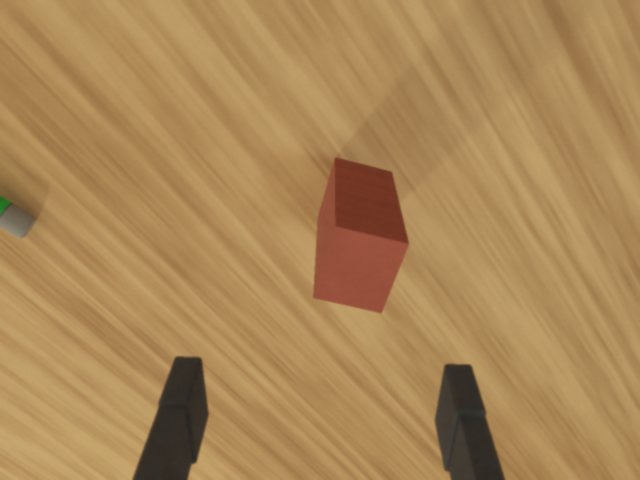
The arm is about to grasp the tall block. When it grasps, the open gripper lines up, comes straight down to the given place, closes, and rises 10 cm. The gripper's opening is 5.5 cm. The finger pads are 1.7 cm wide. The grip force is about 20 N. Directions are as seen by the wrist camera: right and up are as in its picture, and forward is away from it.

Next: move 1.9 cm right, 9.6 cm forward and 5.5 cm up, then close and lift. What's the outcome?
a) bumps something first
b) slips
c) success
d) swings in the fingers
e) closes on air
c
